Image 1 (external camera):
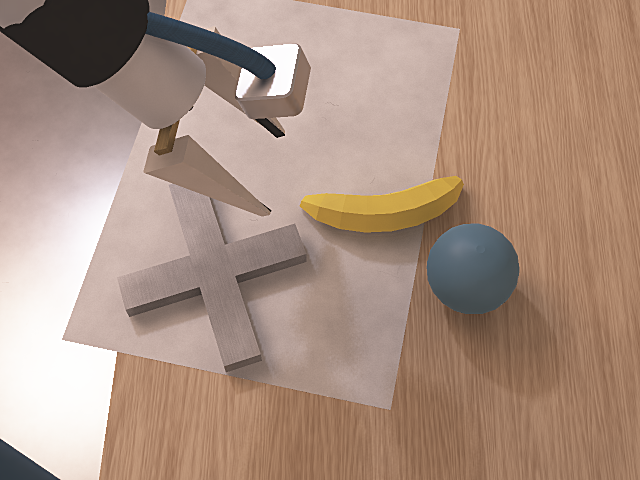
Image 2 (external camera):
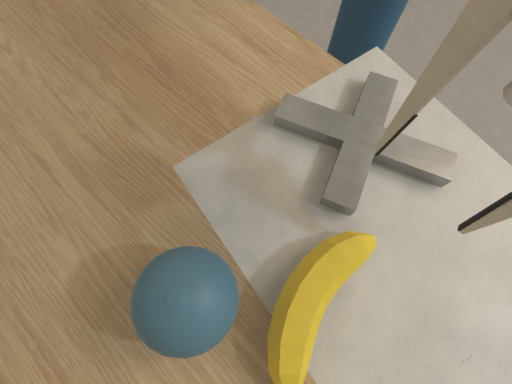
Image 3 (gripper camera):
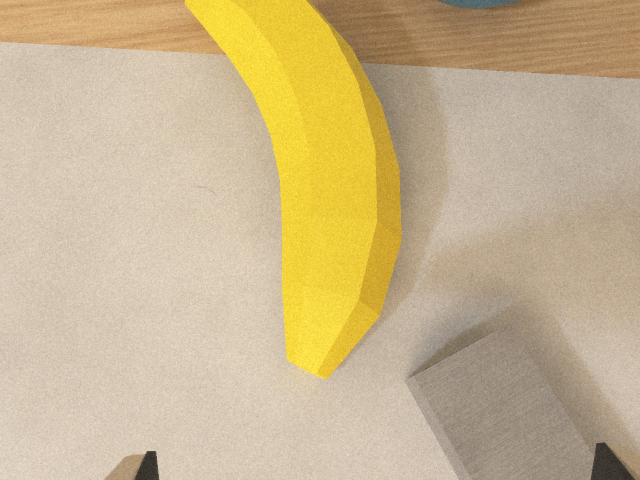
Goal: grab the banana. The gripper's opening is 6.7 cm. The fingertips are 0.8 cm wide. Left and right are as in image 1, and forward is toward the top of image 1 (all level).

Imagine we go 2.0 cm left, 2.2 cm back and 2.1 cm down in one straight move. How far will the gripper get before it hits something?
All the way
